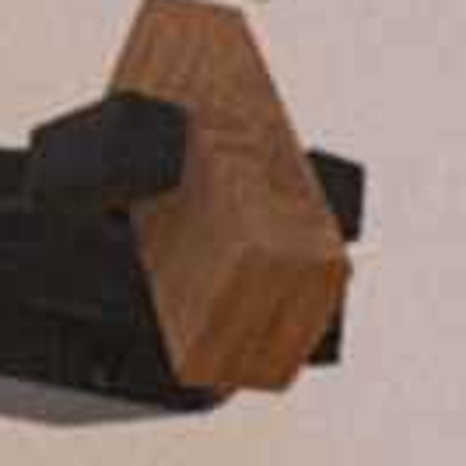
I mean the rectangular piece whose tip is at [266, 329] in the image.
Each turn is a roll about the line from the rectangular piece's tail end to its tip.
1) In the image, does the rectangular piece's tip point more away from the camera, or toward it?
Toward

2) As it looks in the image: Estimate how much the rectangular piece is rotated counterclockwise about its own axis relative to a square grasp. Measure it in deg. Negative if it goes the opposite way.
10.1

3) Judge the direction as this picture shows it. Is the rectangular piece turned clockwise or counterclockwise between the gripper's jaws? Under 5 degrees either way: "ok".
Counterclockwise

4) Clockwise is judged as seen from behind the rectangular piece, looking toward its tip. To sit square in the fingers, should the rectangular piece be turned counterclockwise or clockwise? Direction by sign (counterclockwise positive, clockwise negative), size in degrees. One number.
10.1

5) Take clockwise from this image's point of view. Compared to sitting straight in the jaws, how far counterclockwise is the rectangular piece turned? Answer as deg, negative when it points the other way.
10.1
